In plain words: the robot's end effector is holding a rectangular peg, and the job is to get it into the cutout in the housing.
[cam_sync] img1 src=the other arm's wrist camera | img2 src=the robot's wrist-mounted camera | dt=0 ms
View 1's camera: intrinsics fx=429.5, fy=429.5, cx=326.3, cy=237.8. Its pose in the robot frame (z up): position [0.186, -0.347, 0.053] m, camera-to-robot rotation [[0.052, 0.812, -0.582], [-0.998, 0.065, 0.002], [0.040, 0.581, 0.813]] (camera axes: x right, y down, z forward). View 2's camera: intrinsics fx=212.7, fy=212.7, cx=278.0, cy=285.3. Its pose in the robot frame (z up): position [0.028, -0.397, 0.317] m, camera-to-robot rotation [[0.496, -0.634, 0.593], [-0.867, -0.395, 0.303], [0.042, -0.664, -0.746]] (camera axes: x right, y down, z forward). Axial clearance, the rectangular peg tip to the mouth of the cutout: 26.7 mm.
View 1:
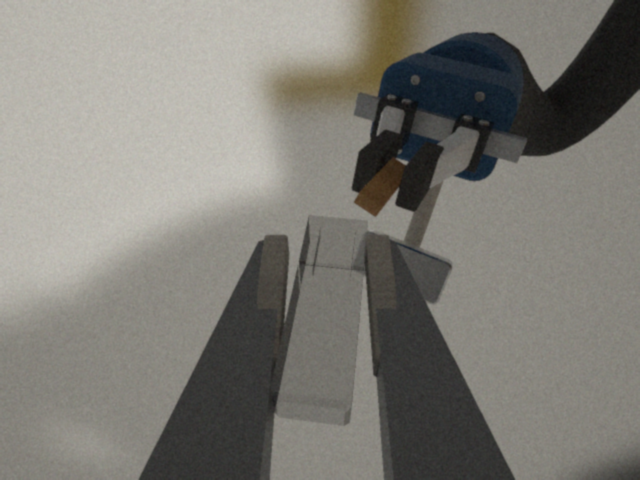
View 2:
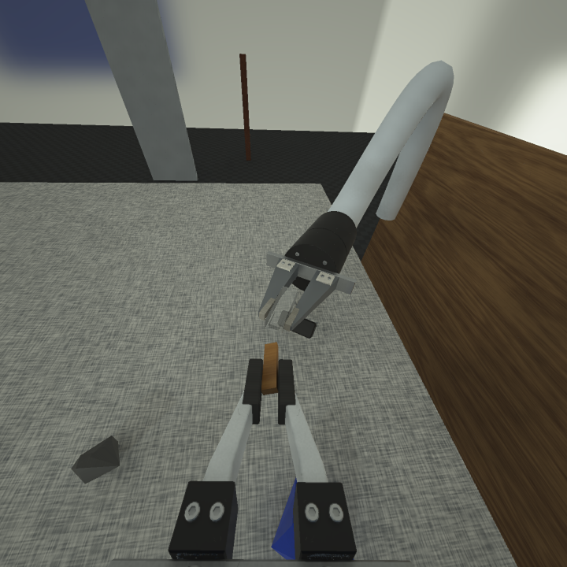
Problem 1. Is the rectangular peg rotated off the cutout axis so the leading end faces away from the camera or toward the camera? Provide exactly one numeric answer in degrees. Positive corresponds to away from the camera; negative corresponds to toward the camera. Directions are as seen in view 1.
-15

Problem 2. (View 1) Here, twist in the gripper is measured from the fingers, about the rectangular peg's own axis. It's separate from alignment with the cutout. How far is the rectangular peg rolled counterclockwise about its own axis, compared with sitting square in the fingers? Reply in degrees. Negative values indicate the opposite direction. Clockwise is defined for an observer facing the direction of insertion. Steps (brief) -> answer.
Across its leading end, its midline runs from (356, 197) to (378, 212)
Square in the fingers, that would run from (354, 200) to (380, 209)
So it's rolled about 16° counterclockwise
Answer: 16

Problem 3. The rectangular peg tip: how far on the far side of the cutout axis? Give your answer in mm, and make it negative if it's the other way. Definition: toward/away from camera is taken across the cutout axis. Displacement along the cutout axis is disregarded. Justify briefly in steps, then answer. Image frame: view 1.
Leading end at (367, 205), cutout at (337, 232)
Gap along the axis ≈ 26.7 mm
Pushed straight in, it lands at (361, 264)
Its miss has a component of 29.6 px away from the camera
Scale that way ≈ 2.24 px/mm
Offset = 29.6 / 2.24 = 13.2 mm
Answer: 13.2

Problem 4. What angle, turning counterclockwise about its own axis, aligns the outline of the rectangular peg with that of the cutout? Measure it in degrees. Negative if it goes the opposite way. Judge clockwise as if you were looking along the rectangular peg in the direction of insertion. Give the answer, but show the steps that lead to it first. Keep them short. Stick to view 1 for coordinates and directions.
Across its leading end, its midline runs from (356, 197) to (378, 212)
Matched to the cutout, that would run from (354, 201) to (380, 208)
So it's rolled about 20° counterclockwise
Answer: -20
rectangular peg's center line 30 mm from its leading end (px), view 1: (393, 174)
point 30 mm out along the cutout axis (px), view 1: (347, 166)
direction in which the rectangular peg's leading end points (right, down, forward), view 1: [-0.42, 0.46, -0.78]
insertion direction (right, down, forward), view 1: [-0.13, 0.73, -0.67]
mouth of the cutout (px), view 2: (273, 327)
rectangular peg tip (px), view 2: (271, 345)
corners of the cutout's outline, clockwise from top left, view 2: (268, 323), (279, 327), (278, 330), (268, 327)
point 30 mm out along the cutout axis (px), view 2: (260, 355)
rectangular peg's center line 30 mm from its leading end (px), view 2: (270, 378)
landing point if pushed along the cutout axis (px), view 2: (282, 319)
